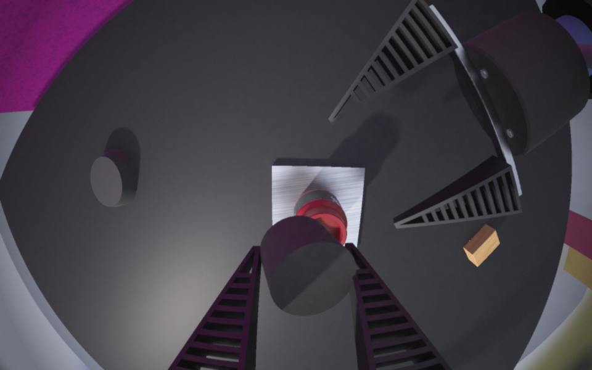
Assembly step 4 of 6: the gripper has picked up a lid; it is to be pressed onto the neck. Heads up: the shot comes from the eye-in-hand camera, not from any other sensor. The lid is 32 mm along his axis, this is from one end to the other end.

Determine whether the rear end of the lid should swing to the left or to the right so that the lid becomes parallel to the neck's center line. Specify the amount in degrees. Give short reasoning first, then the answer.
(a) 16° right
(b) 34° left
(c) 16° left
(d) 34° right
Leading end at [295, 249]
30 mm back along its center line: [314, 280]
If it were straight, that would be at [294, 283]
The difference has a component of 19.7 px to the right
At about 2.38 px/mm, that's 19.7 / 2.38 = 8.3 mm
Its rear end leans asin(8.3 / 30) = 16° that way, so its leading end points to the left
Answer: c
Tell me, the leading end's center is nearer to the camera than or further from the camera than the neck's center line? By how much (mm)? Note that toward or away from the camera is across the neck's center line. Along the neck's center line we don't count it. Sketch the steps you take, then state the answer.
Leading end at [295, 249], neck at [322, 236]
Gap along the axis ≈ 32.0 mm
Pushed straight on, it lands at [296, 225]
Its miss has a component of 13.4 px nearer to the camera
Scale that way ≈ 1.35 px/mm
Offset = 13.4 / 1.35 = 9.9 mm
Answer: Nearer, 9.9 mm
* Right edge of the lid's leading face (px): [328, 240]
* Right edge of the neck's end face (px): [346, 233]
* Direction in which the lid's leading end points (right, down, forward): [-0.28, -0.22, 0.93]
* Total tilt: 16°
